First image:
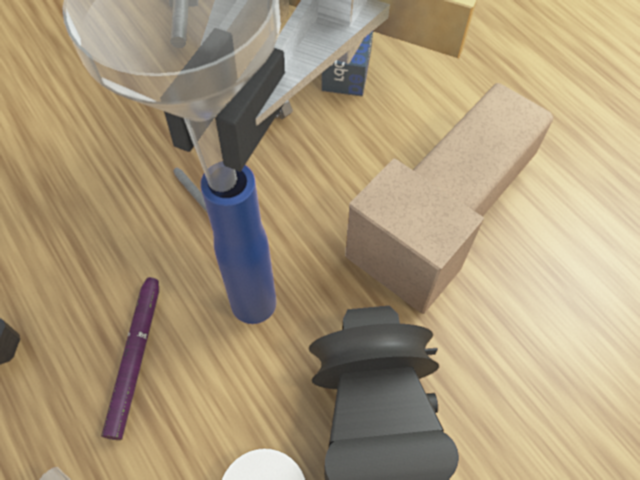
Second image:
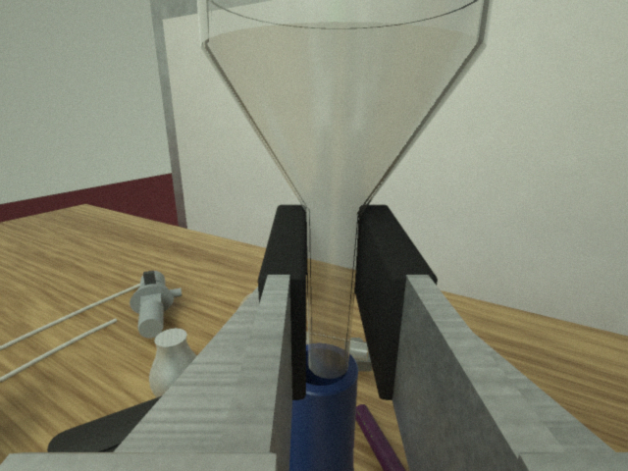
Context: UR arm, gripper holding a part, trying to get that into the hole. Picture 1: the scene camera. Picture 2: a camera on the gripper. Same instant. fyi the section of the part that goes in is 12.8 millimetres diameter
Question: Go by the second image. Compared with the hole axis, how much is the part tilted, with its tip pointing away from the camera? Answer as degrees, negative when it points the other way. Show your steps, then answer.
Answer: If it were straight, the part would be seen about 50° from end-on
It's seen about 52° from end-on
Its upper end leans 52 - 50 = 2° further from the camera, so its tip points nearer to the camera
Answer: -2
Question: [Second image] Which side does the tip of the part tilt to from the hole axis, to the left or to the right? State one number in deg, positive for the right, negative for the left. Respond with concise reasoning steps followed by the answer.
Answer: Tip at (328, 364)
50 mm back along its center line: (335, 172)
If it were straight, that would be at (332, 174)
The difference has a component of 2.6 px to the right
At about 4.63 px/mm, that's 2.6 / 4.63 = 0.6 mm
Its upper end leans asin(0.6 / 50) = 1° that way, so its tip points to the left
Answer: -1
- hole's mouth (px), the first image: (227, 182)
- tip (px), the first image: (222, 179)
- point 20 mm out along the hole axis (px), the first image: (220, 148)
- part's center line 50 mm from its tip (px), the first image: (196, 85)
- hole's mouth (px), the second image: (320, 365)
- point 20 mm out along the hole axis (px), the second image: (321, 298)
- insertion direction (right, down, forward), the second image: [0.00, 0.94, 0.34]
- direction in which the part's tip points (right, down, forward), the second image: [-0.01, 0.95, 0.31]
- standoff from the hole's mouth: 0.3 mm
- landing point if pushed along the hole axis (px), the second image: (328, 365)
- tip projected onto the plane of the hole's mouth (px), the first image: (222, 179)
